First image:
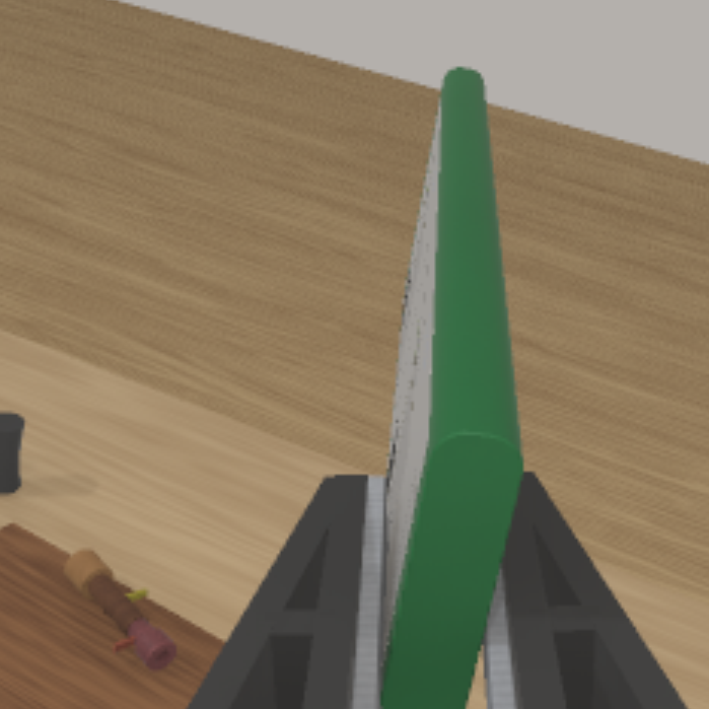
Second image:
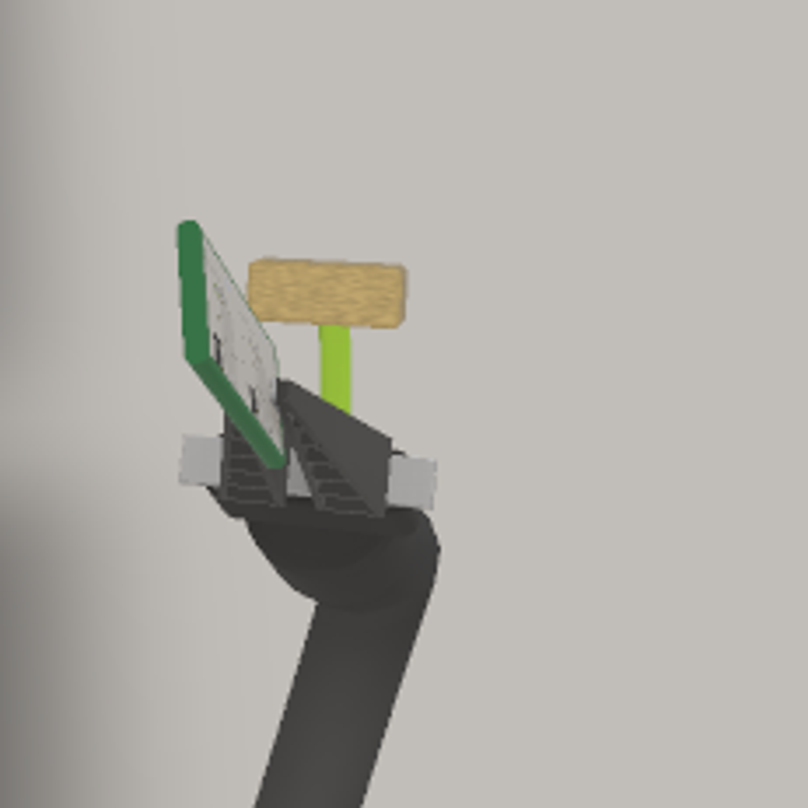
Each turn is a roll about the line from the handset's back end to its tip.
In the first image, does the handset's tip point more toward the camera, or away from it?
Away
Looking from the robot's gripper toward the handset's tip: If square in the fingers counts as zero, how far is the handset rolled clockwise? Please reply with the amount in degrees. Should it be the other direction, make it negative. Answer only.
11.0
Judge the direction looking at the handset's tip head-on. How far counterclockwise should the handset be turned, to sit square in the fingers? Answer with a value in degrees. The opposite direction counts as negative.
-11.0
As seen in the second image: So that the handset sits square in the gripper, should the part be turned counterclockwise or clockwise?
Clockwise
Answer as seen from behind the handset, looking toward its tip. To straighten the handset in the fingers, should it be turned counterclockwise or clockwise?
Counterclockwise
